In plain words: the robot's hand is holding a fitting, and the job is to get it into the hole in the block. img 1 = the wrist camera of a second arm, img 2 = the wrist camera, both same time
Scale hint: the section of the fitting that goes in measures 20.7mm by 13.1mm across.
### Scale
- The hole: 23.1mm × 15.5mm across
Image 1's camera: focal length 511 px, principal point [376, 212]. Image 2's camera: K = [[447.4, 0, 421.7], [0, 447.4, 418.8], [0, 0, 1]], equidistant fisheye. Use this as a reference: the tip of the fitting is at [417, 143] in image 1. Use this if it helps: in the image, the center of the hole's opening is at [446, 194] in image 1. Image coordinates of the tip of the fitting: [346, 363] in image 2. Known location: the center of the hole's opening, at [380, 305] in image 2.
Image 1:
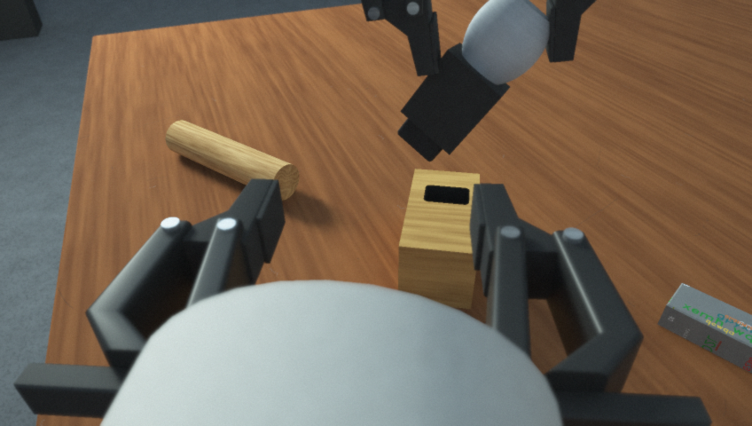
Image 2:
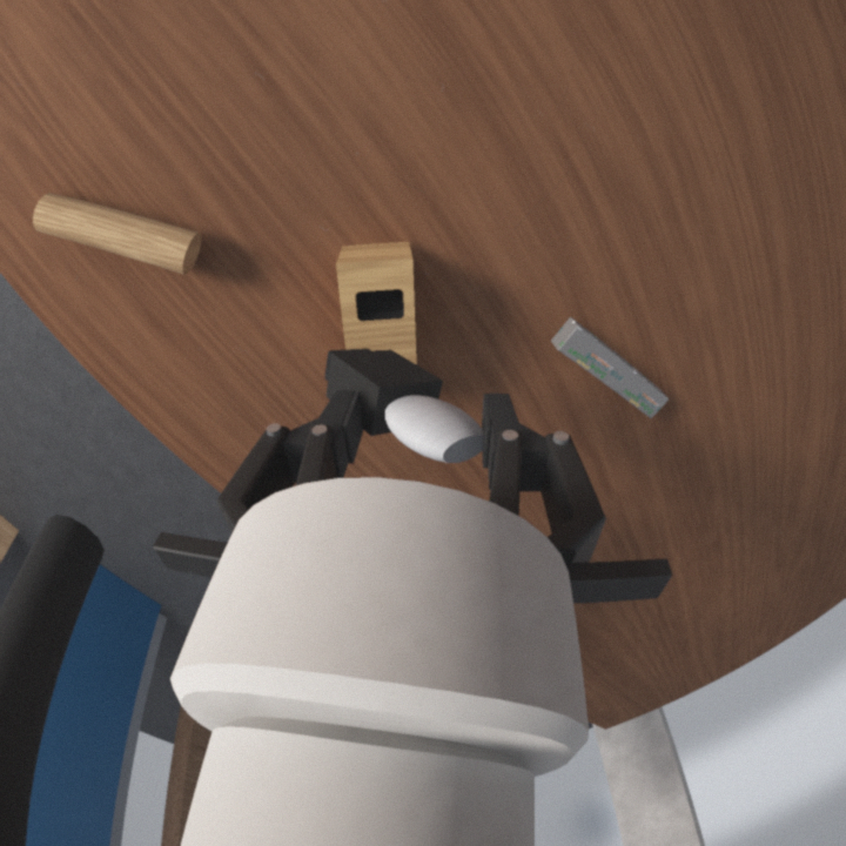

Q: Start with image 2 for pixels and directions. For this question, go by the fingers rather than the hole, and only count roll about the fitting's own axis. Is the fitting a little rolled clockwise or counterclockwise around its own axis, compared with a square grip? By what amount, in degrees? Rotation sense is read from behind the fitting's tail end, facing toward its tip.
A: Clockwise, 17°
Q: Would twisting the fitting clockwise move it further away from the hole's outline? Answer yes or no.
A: Yes
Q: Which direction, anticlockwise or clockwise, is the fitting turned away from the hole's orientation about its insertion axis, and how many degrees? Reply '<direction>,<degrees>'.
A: clockwise,17
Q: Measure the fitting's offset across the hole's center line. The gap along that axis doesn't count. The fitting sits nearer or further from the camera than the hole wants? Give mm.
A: Further, 14.2 mm.
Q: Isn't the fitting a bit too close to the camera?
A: No
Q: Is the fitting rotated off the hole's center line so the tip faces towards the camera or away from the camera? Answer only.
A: Away
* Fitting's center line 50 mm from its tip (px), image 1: [489, 57]
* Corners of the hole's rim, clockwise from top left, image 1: [425, 184], [469, 188], [469, 205], [423, 201]
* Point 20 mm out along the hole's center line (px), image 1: [449, 161]
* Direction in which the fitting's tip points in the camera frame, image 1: [-0.53, 0.62, 0.58]
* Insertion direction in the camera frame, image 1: [0.01, 0.80, 0.60]
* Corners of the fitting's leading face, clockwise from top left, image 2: [328, 350], [367, 348], [363, 374], [324, 378]
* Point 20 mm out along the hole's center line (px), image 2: [379, 321]
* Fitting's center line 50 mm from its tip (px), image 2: [417, 414]
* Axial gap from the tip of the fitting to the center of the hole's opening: 35.0 mm
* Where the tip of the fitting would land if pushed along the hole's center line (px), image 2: [351, 329]
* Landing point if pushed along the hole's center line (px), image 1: [415, 205]
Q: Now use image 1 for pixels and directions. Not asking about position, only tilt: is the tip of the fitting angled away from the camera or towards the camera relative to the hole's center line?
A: Away
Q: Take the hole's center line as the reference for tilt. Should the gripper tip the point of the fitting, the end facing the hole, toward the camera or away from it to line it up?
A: Toward the camera
